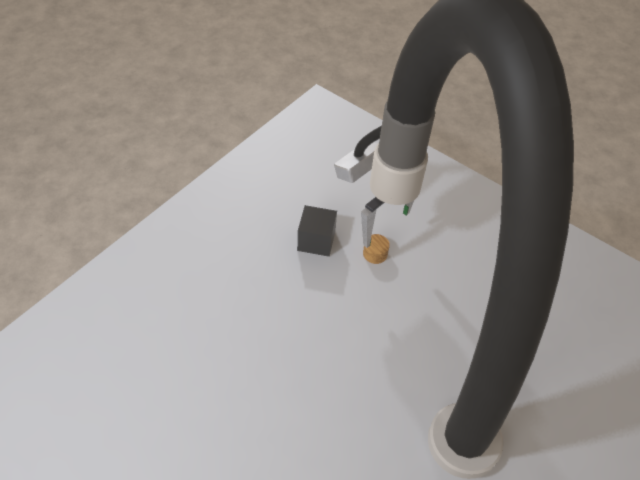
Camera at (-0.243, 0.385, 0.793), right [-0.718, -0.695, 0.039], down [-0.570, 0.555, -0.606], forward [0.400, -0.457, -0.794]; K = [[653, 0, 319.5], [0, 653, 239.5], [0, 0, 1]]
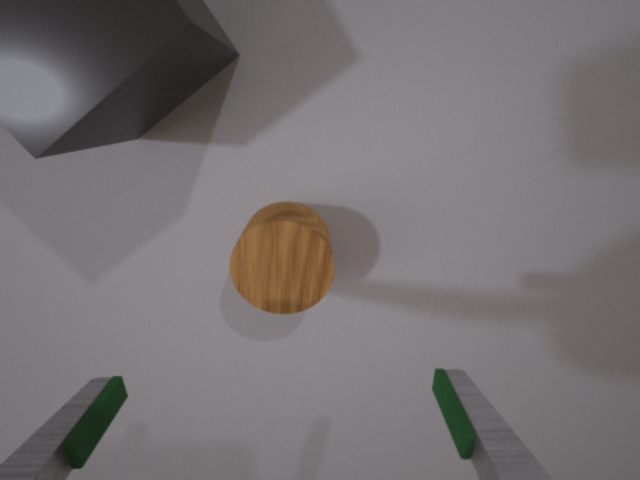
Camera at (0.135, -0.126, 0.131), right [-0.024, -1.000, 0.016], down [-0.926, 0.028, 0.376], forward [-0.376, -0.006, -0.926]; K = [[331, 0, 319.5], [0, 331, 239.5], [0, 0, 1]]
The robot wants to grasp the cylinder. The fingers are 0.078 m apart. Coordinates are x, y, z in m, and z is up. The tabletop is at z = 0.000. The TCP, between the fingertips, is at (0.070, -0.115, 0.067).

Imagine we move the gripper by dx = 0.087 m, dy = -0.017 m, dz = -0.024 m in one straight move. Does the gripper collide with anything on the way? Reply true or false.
true

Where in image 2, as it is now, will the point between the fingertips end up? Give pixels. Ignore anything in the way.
(338, 0)

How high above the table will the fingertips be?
0.042 m

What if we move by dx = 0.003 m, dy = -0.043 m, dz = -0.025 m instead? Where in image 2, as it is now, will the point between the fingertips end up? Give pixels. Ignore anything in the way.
(419, 311)

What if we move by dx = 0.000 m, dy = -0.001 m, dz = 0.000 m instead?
(285, 381)

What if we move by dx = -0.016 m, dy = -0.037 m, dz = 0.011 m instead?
(432, 461)

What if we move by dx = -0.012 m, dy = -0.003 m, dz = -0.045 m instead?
(300, 315)

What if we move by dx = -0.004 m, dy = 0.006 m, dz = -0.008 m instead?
(263, 370)

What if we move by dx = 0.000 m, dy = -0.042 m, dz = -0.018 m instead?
(422, 331)

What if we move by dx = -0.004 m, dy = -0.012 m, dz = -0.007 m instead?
(327, 371)
